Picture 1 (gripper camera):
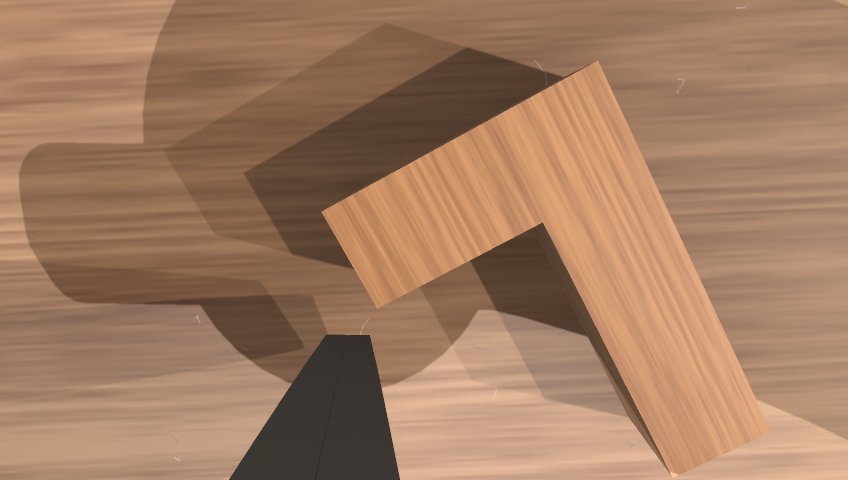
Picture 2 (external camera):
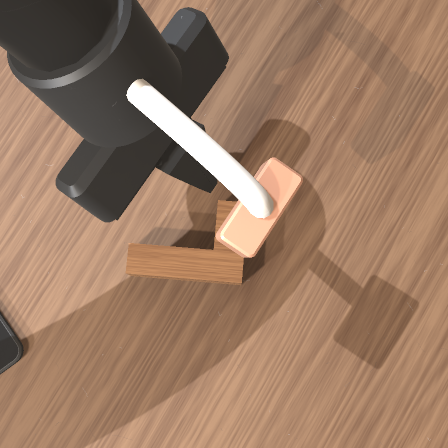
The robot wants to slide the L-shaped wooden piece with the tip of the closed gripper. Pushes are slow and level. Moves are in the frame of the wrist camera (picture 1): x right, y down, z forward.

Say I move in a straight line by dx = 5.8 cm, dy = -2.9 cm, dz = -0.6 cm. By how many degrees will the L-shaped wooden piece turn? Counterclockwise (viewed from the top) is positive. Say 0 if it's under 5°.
0
